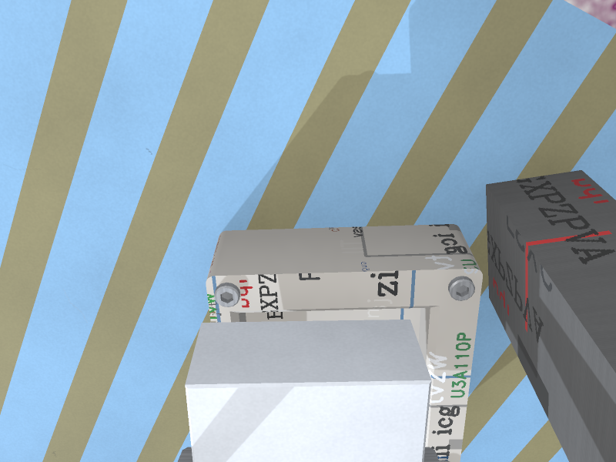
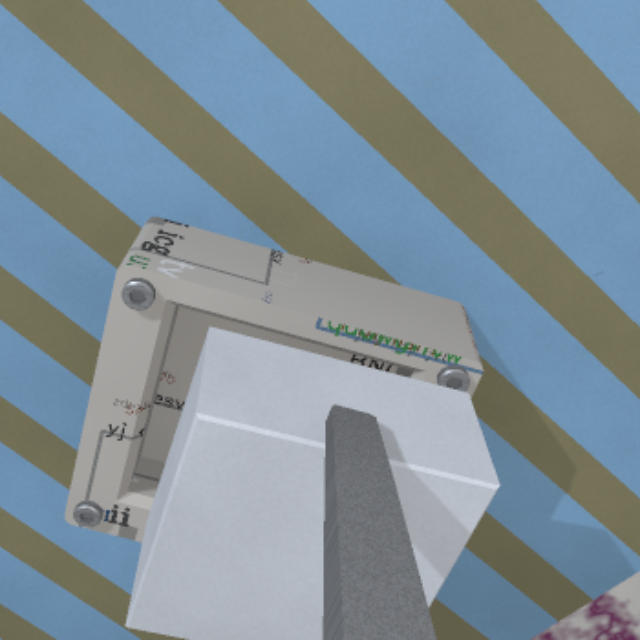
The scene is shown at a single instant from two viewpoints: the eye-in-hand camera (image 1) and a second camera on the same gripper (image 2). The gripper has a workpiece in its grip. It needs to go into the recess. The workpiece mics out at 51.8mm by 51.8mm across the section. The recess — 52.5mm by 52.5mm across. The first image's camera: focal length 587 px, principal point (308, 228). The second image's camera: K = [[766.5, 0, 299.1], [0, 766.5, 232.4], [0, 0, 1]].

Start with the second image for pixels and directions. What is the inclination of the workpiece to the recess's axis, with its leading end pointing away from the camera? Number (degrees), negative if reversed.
-2
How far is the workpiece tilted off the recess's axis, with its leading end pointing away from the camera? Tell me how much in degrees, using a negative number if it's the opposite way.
-2
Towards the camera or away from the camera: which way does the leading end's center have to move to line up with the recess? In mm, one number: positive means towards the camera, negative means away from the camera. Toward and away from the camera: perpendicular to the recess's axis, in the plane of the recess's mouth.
-6.8
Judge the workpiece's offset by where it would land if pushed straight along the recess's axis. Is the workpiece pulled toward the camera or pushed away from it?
pulled
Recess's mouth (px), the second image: (262, 439)
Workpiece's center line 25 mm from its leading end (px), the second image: (303, 560)
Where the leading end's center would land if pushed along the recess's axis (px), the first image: (306, 370)
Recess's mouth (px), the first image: (335, 388)
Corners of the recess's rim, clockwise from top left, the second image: (173, 310), (414, 376), (340, 552), (126, 497)
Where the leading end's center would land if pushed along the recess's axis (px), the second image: (303, 419)
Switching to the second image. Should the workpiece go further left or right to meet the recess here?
left
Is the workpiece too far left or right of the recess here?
right
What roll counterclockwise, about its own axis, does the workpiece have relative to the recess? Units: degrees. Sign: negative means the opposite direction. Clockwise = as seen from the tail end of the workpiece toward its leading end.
-2
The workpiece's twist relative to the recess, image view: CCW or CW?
CW
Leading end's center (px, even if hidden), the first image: (306, 403)
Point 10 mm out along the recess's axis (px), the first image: (337, 413)
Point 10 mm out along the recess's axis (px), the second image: (258, 470)
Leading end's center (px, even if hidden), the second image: (300, 458)
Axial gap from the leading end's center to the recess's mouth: 13.0 mm
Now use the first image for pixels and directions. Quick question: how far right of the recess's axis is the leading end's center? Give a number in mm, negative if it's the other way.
-8.2
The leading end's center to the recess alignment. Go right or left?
Right
